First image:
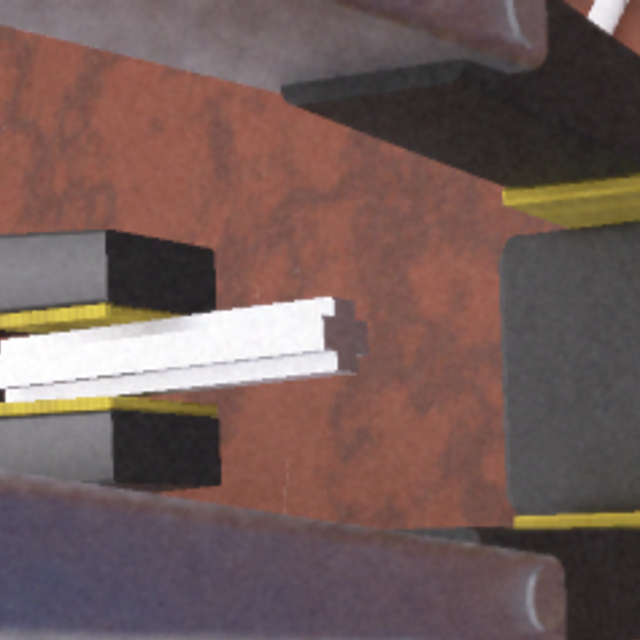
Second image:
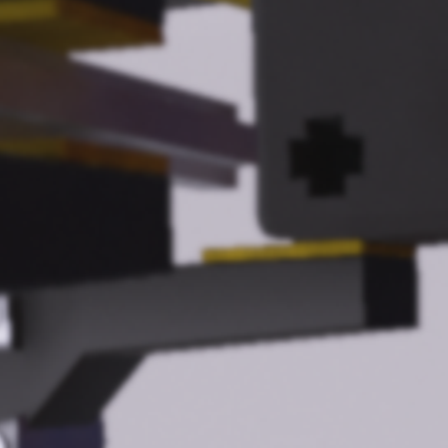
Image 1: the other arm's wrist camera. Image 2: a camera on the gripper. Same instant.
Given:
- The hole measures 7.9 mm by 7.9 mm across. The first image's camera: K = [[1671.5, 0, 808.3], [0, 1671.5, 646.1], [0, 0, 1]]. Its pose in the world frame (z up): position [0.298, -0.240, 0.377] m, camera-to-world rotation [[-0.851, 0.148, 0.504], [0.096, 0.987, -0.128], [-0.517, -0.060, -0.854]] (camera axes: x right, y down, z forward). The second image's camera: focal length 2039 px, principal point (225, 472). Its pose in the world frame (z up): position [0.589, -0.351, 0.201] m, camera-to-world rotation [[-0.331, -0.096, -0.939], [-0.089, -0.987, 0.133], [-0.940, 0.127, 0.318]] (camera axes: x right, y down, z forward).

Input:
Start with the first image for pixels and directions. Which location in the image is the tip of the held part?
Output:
(346, 335)
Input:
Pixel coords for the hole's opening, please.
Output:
(540, 328)
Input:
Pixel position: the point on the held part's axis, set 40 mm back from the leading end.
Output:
(55, 370)
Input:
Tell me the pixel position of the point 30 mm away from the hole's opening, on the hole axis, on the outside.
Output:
(305, 351)
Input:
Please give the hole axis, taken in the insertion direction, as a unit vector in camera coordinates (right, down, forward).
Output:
[0.90, 0.00, -0.43]
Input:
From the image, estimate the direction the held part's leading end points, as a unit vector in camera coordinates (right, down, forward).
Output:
[0.92, -0.03, -0.38]
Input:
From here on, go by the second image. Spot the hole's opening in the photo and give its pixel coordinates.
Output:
(325, 156)
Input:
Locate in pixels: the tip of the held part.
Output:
(221, 148)
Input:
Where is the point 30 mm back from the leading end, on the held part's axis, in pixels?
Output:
(39, 105)
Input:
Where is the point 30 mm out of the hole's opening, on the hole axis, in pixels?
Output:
(200, 128)
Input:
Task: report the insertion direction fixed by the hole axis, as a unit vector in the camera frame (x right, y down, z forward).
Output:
[0.40, -0.06, 0.91]
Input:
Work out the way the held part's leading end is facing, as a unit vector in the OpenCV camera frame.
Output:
[0.46, -0.03, 0.89]
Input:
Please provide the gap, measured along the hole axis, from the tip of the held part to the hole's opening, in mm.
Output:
23.6 mm
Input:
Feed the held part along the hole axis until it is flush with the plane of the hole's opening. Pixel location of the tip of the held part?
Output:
(317, 168)
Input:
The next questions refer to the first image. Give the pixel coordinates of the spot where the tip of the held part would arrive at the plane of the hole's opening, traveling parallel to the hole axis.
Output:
(534, 316)
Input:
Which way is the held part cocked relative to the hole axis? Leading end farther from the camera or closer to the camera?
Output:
Farther
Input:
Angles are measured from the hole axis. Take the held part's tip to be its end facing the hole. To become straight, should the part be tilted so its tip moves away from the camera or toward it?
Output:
It should be tilted so its tip moves toward the camera.
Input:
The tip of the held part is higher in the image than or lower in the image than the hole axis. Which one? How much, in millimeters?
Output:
Higher, 1.2 mm
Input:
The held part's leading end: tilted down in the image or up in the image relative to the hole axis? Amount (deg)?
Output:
Up, 1°
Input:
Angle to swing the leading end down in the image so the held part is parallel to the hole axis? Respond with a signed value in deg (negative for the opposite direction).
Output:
1
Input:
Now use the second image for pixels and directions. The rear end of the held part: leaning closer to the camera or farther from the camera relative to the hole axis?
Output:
Farther
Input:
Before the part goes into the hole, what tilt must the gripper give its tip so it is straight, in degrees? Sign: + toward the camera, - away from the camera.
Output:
-4°
